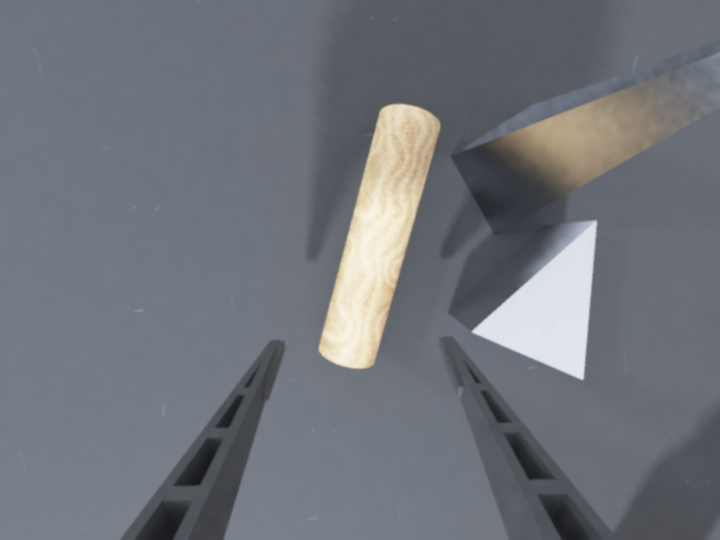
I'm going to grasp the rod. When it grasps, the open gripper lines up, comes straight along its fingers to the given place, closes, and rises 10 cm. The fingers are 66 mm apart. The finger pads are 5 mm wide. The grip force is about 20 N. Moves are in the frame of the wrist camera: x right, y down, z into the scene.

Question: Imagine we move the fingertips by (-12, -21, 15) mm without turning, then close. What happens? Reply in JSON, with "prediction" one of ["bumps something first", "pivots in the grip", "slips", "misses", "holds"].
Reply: {"prediction": "slips"}

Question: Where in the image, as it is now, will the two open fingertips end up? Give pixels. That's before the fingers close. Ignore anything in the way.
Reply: (267, 293) and (404, 290)

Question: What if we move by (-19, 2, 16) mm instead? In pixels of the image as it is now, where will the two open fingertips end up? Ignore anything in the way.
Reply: (254, 339) and (390, 337)

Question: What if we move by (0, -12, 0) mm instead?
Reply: (285, 317) and (438, 314)

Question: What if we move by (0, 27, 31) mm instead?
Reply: (300, 379) and (422, 377)

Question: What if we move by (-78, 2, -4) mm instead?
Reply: (96, 351) and (254, 348)

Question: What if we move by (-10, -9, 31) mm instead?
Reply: (281, 313) and (403, 311)

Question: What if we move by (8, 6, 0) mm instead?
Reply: (304, 358) and (457, 355)
